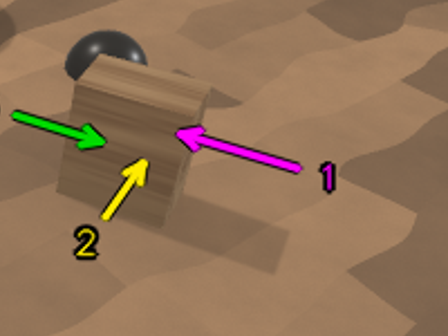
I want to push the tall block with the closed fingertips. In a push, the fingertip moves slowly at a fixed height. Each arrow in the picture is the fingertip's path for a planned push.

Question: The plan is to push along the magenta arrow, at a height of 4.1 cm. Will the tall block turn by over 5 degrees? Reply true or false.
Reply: false
